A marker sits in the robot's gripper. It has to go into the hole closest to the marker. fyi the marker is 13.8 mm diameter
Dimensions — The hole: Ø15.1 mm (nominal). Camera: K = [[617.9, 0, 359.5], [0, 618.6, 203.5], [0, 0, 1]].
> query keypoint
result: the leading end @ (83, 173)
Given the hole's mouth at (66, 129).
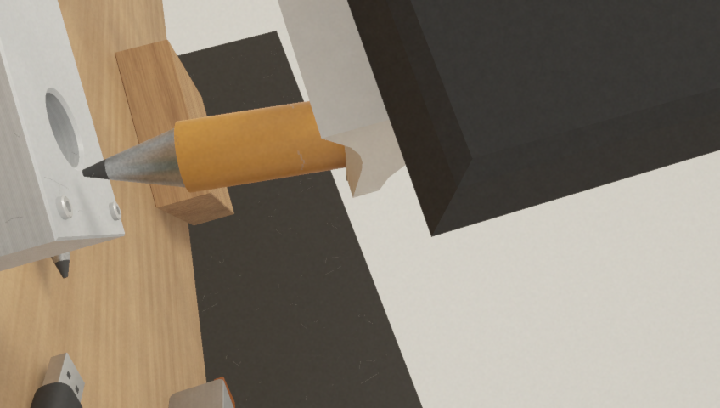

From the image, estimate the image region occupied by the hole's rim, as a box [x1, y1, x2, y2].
[47, 91, 82, 166]
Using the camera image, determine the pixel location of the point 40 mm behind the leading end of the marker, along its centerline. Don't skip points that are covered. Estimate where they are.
(293, 140)
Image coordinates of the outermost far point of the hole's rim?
(77, 127)
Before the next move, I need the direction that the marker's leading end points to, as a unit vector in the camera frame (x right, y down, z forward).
[-0.98, 0.16, -0.06]
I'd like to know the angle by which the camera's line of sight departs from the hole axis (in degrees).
74 degrees
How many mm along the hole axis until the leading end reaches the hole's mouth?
2.0 mm
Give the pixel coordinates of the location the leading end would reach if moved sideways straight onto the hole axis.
(76, 126)
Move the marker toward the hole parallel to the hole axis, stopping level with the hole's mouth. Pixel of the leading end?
(72, 176)
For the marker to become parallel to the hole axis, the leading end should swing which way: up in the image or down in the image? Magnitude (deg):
Down, 6 degrees
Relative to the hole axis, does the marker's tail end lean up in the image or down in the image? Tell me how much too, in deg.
Down, 6 degrees
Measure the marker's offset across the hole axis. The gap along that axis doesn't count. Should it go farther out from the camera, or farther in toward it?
Farther out from the camera, 5.8 mm.
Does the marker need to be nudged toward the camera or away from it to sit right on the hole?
Away from it
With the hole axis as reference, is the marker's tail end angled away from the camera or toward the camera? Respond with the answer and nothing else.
Toward
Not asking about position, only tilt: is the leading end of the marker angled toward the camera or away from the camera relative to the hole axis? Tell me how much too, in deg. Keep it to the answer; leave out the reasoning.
Away, 4 degrees
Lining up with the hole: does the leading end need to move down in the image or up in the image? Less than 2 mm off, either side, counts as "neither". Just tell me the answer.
Up
